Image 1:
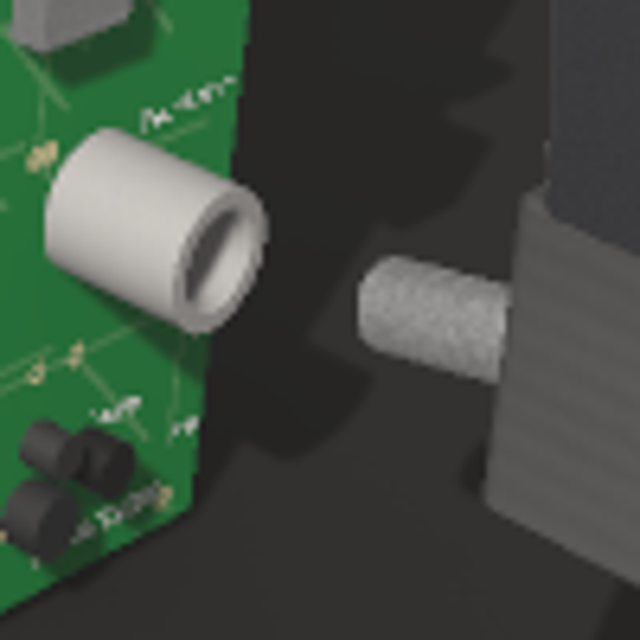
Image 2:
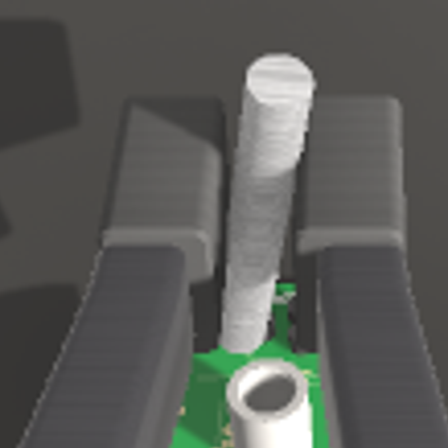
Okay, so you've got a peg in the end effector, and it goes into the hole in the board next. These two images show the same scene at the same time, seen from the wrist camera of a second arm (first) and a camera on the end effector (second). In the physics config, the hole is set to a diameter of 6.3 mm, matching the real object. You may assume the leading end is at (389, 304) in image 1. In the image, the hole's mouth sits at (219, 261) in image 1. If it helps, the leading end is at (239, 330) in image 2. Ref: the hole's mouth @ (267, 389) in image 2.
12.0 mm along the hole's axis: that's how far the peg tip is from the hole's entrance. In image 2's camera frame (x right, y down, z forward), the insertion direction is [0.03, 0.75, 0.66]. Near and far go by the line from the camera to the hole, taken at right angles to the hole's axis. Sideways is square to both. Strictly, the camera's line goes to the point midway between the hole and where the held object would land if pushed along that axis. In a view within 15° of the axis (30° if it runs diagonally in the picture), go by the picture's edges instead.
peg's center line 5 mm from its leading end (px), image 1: (445, 319)
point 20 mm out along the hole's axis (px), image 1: (469, 381)
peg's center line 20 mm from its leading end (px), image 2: (254, 241)
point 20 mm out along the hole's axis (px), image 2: (255, 274)
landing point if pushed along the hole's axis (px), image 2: (247, 397)
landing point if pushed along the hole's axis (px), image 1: (242, 234)
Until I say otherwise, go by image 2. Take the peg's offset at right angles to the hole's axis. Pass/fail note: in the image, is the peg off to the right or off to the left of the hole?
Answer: Off to the left
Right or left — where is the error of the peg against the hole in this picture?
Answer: Left
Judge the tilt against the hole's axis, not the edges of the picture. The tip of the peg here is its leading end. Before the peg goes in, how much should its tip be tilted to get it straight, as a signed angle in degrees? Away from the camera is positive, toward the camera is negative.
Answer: -15°
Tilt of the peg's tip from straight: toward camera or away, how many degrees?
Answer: Away, 15°
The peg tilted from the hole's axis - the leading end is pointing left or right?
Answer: left
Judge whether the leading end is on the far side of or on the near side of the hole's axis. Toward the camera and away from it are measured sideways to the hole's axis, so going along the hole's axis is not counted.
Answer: near side
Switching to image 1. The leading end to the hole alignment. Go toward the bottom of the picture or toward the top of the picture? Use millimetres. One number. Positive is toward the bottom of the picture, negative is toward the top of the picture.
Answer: +2
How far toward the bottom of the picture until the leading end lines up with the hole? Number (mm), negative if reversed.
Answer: +2
